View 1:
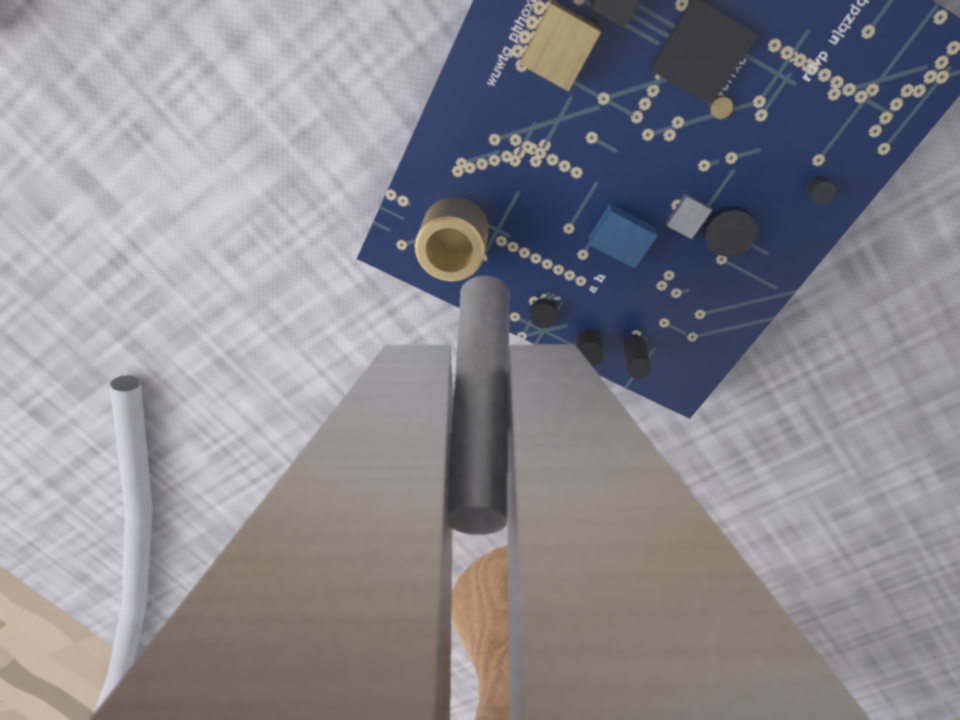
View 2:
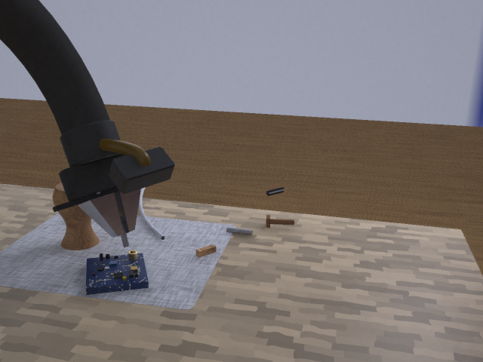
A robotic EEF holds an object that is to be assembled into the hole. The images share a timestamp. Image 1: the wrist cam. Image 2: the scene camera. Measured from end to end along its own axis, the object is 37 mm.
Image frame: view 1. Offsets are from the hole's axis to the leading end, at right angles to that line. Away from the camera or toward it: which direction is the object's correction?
Toward the camera.
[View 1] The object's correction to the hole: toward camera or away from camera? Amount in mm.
Toward camera, 1.5 mm.
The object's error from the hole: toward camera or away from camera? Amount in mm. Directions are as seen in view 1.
Away from camera, 1.5 mm.
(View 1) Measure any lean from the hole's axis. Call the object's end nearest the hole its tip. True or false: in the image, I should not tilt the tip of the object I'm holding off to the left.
True
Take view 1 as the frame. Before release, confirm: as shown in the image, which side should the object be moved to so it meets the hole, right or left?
Left
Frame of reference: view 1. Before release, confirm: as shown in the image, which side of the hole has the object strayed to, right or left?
Right
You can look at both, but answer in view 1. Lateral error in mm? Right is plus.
6.7 mm
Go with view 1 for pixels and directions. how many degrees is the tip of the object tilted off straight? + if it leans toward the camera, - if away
+18.4°
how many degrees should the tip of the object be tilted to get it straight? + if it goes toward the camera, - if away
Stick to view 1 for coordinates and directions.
-18.4°
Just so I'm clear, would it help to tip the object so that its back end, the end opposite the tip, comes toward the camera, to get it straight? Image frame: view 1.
Yes
